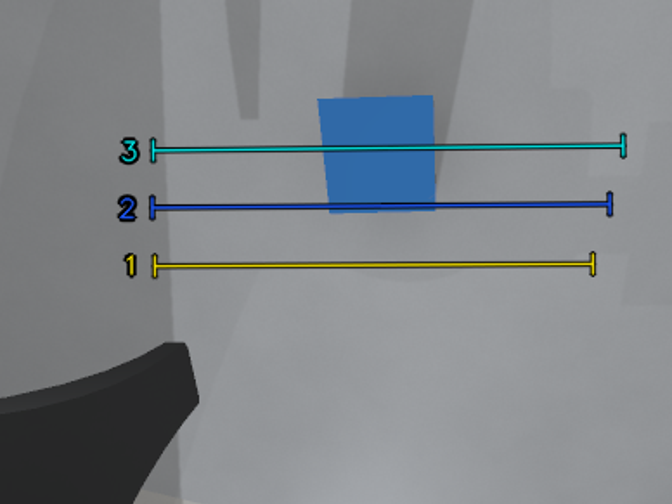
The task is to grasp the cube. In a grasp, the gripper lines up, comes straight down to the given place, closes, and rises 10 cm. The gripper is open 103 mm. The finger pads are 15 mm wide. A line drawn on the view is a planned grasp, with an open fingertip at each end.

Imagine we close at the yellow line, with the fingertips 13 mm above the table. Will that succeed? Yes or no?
No
